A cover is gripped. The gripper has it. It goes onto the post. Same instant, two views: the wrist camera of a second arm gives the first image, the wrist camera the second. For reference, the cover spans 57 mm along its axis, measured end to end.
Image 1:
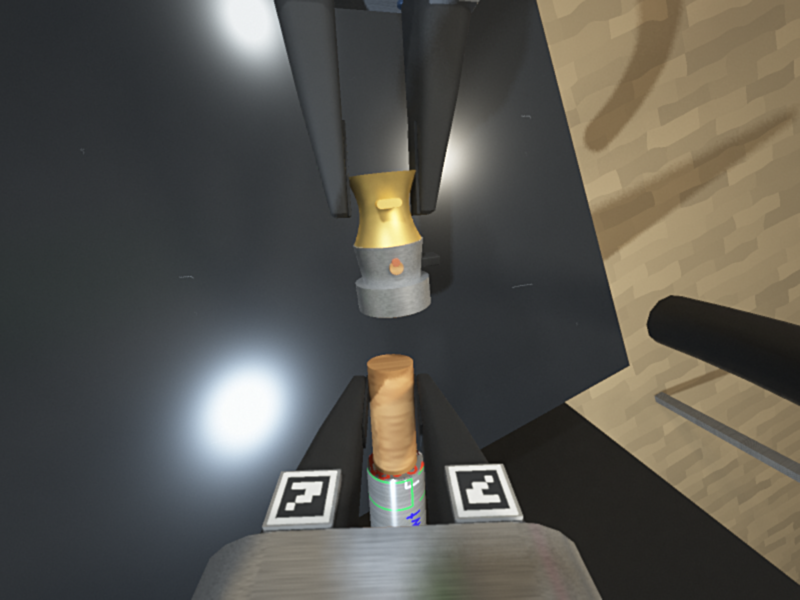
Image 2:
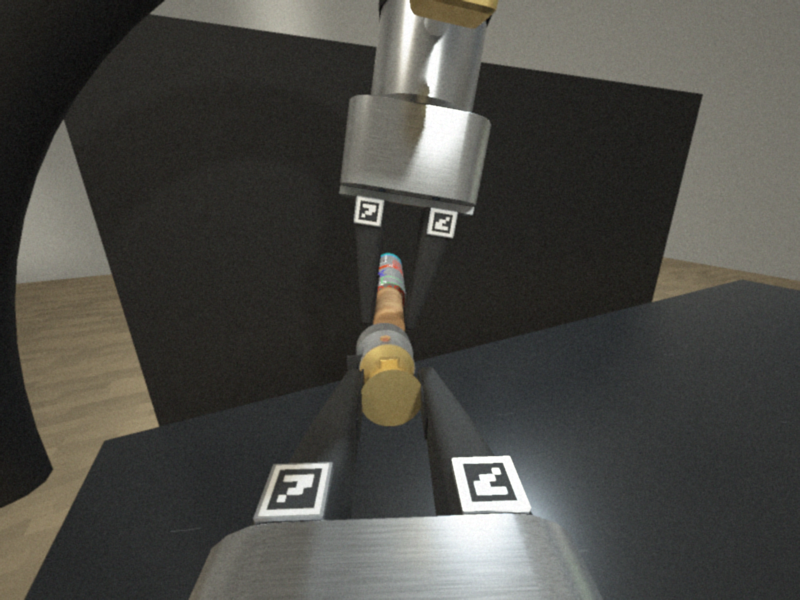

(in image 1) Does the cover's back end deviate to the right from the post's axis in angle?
no
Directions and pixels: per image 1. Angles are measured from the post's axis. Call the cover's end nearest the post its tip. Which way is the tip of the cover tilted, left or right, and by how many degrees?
Right, 4 degrees
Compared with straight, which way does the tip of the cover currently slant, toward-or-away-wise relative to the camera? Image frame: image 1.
Away from the camera
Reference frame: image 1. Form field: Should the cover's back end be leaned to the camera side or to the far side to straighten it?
The back end should be leaned 7° to the far side.
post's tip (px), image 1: [390, 362]
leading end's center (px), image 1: [395, 304]
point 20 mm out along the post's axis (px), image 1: [387, 322]
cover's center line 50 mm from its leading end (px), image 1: [382, 192]
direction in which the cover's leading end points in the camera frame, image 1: [0.10, 0.94, 0.32]
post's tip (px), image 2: [388, 328]
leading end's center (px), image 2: [383, 347]
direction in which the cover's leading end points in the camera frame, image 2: [-0.12, -0.27, 0.96]
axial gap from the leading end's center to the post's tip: 28.5 mm
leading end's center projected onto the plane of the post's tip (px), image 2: [383, 326]
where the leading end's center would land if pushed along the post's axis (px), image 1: [397, 362]
